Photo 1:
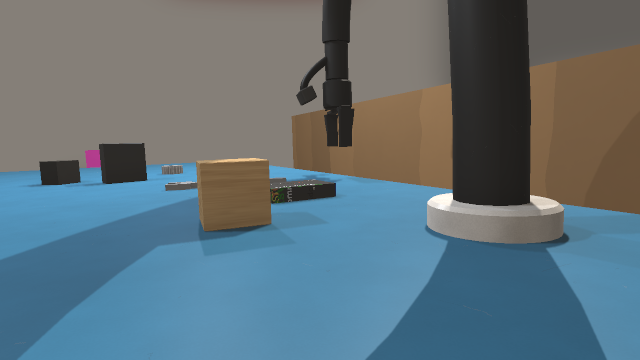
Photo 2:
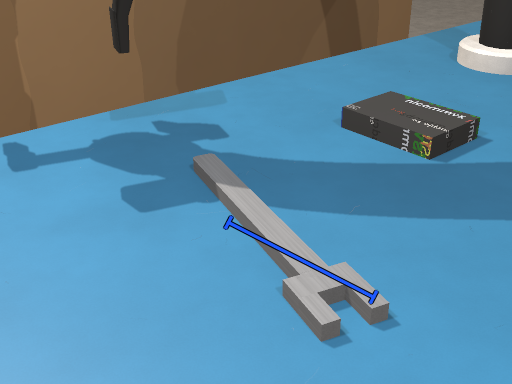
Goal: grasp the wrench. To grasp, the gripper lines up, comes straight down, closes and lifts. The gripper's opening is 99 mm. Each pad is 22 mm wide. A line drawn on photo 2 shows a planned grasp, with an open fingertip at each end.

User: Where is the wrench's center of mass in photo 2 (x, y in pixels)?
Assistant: (269, 230)

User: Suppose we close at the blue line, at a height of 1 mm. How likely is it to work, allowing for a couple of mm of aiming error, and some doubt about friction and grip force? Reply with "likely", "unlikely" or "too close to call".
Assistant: unlikely
